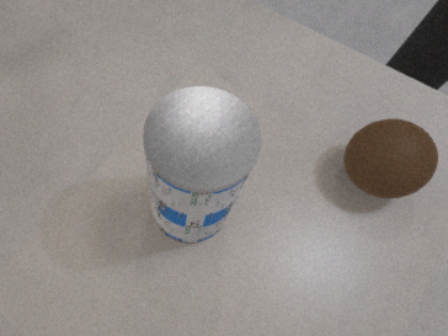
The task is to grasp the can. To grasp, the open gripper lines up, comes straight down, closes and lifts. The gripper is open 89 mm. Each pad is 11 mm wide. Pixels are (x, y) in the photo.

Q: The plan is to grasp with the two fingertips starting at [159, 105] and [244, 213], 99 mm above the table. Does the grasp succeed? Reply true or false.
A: true
